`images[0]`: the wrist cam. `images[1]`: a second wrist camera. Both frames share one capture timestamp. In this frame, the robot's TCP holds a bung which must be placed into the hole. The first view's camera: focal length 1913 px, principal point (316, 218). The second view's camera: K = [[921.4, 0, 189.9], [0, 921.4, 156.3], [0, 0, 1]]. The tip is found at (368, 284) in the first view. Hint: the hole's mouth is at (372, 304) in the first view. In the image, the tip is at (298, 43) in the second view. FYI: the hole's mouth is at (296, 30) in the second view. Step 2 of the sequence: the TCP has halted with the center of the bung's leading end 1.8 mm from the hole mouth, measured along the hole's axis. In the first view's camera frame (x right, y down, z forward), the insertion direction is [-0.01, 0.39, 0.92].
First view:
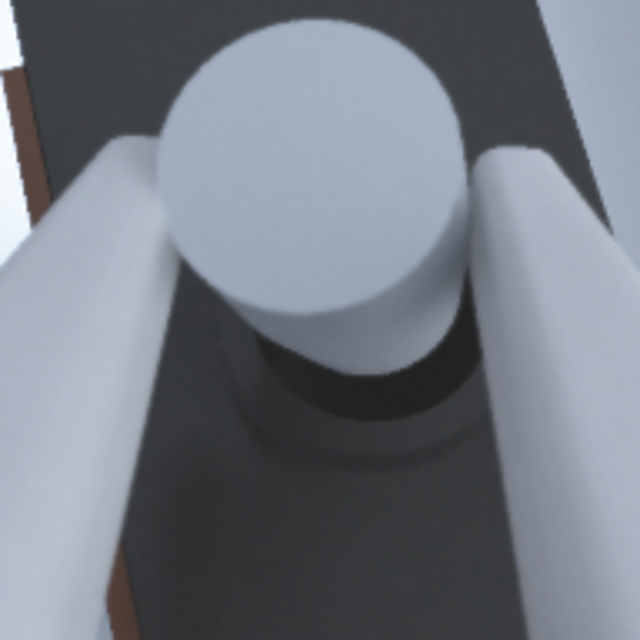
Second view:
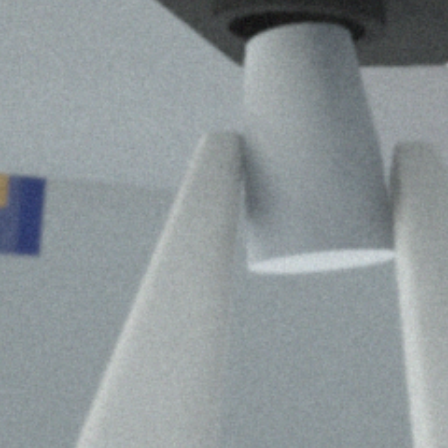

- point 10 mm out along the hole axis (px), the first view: (375, 266)
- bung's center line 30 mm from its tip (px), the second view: (318, 219)
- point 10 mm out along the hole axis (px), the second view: (293, 89)
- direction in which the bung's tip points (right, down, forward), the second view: [-0.08, -0.97, 0.24]
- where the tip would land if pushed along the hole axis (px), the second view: (298, 32)
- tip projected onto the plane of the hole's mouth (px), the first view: (367, 291)
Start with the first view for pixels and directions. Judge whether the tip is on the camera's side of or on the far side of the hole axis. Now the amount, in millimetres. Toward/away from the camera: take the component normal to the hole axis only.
far side, 1 mm
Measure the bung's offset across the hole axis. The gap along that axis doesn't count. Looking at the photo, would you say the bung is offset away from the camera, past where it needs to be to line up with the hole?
Yes
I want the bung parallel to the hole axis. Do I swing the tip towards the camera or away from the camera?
towards
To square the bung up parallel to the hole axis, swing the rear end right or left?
right
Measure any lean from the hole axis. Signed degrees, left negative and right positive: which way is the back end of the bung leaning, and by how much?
-8.5°
